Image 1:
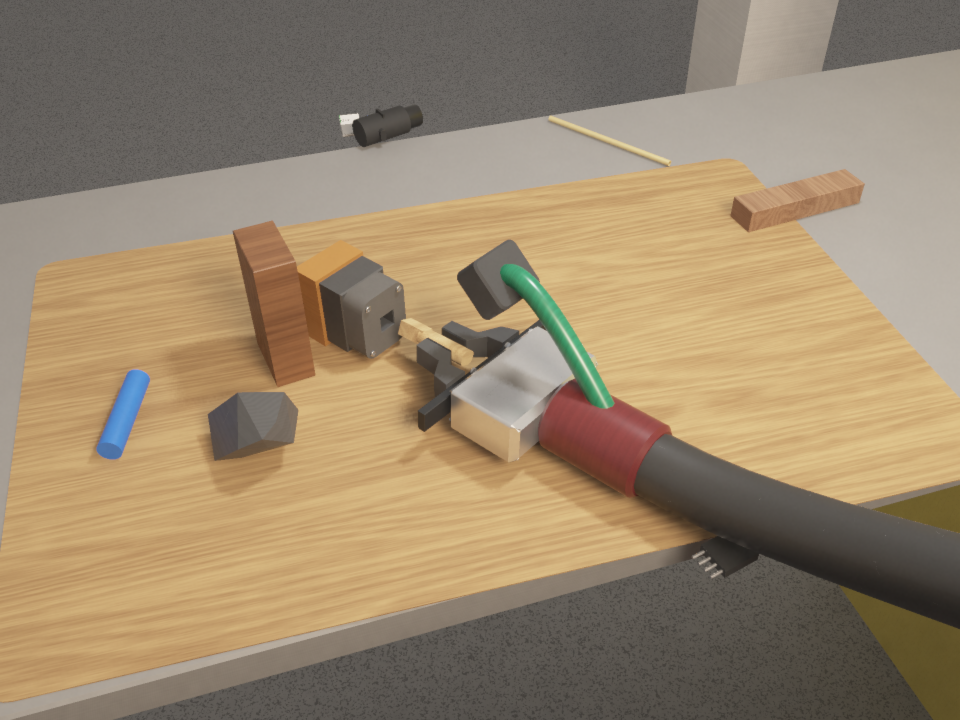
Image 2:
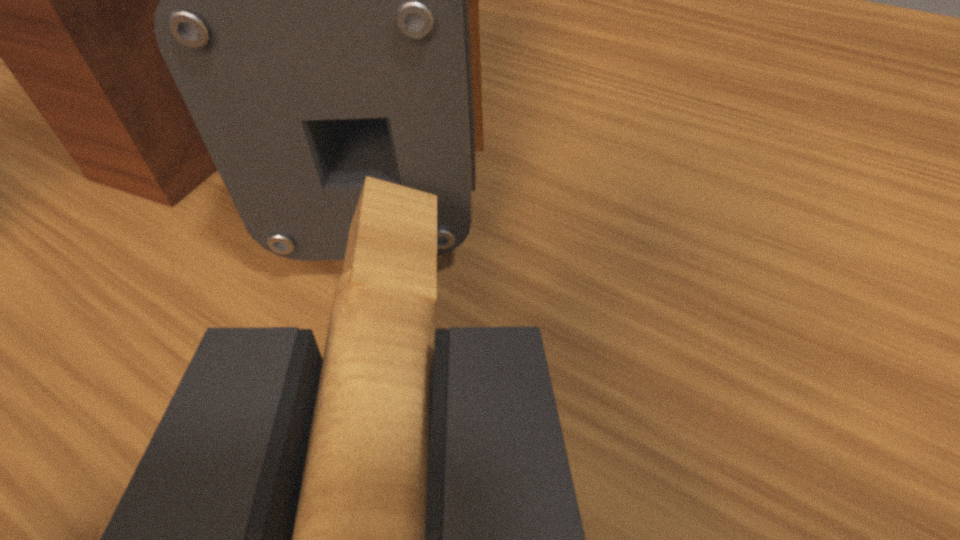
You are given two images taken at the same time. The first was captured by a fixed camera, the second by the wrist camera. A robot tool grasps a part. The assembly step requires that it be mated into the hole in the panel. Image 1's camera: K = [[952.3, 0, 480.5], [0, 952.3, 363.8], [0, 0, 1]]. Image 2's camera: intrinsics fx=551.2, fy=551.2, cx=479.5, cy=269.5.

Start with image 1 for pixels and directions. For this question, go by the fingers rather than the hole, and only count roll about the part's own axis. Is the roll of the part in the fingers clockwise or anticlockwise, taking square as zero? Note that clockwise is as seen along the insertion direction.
Clockwise

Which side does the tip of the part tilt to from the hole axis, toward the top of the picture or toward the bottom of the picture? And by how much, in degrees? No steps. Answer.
Down, 2°

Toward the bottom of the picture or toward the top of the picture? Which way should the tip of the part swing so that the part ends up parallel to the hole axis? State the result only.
Up

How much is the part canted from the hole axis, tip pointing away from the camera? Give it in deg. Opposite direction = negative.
-1

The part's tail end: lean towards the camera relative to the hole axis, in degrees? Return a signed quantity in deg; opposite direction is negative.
-1

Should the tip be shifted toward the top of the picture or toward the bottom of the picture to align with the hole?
Down

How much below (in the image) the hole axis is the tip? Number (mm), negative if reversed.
-2.8

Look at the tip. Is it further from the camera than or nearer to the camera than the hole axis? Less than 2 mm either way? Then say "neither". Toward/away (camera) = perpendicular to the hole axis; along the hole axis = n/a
Further

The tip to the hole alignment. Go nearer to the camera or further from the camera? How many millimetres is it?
Nearer, 6.7 mm

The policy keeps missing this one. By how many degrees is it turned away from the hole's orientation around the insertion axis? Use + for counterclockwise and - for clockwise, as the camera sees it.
-24°
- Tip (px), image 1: (404, 325)
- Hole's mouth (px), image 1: (387, 321)
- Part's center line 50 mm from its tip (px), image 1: (460, 355)
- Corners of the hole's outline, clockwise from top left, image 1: (380, 318), (392, 310), (394, 323), (382, 332)
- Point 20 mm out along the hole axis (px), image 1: (408, 333)
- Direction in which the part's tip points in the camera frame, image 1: [-0.79, -0.41, 0.46]
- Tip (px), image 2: (392, 210)
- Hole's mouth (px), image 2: (354, 155)
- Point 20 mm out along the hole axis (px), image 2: (332, 247)
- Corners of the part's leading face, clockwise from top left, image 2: (367, 176), (434, 194), (414, 240), (352, 224)
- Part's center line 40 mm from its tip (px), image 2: (369, 476)
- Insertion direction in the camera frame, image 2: [-0.01, -0.74, 0.67]
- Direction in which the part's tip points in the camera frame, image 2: [-0.05, -0.74, 0.67]
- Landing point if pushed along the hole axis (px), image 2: (398, 171)
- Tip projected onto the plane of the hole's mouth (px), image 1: (394, 320)
